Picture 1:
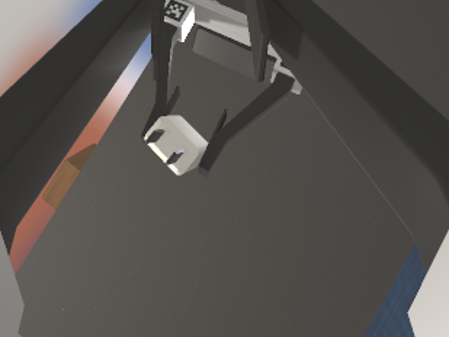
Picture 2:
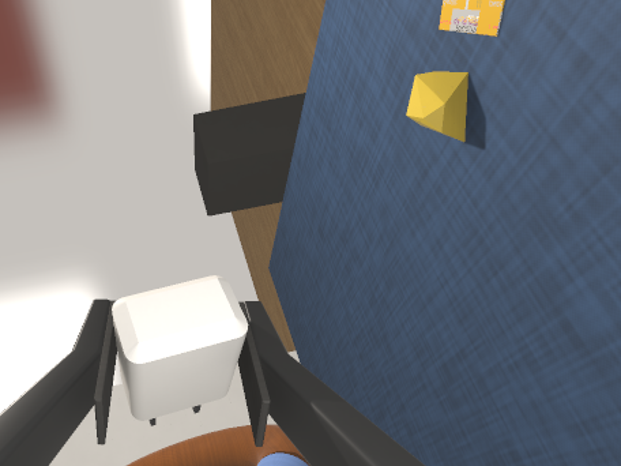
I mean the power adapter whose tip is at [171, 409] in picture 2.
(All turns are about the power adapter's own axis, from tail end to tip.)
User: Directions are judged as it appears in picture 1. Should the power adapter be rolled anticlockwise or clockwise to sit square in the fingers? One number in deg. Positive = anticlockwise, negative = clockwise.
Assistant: 18
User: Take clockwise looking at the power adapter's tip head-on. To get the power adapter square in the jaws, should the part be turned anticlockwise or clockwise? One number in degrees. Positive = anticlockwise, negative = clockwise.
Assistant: 18
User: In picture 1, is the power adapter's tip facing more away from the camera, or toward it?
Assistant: Toward
